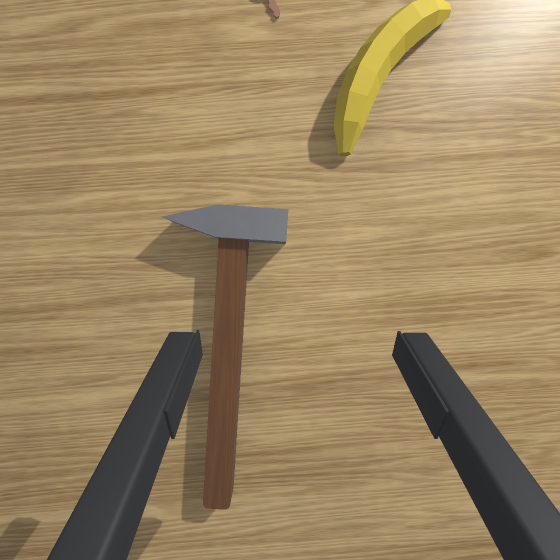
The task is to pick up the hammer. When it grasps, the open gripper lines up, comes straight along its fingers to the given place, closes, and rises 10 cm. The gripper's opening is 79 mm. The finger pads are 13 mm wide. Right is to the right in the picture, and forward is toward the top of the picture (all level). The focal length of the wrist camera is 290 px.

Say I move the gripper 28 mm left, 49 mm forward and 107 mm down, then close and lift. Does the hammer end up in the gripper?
Yes.
